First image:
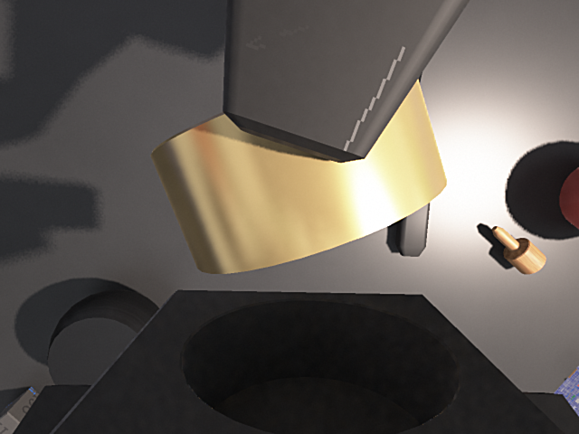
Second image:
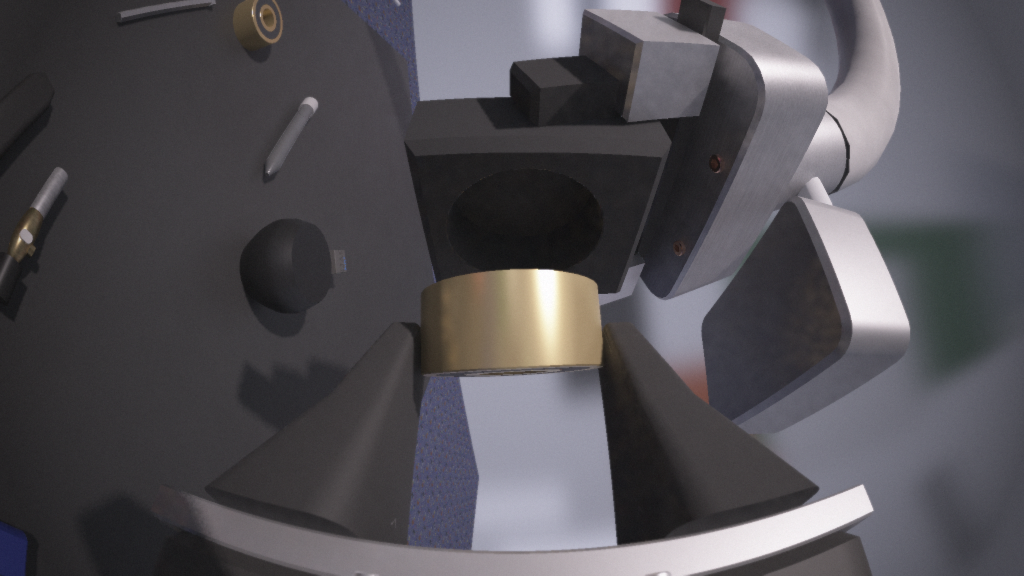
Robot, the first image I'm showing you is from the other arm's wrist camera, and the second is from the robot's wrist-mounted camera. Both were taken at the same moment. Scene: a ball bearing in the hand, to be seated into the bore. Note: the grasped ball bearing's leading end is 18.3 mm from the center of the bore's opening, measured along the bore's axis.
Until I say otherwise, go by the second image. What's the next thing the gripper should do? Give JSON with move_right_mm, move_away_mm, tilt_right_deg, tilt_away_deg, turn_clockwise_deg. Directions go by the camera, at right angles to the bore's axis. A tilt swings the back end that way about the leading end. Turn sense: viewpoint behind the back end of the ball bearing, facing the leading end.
{"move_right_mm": 4.2, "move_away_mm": -0.2, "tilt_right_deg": -1, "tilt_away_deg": -21, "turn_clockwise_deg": 0}
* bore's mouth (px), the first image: [317, 345]
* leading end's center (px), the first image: [316, 217]
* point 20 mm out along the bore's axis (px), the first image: [321, 209]
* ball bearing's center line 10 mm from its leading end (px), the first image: [294, 153]
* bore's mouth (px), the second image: [525, 232]
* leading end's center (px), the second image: [509, 295]
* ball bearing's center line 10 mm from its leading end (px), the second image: [511, 342]
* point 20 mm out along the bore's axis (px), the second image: [529, 301]
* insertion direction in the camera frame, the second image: [-0.02, -0.81, 0.58]
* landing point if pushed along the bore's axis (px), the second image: [507, 233]
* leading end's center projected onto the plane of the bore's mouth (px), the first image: [312, 332]
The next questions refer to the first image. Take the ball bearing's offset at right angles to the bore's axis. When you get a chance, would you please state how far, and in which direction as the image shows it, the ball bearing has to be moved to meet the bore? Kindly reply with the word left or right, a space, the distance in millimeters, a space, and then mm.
right 0.7 mm
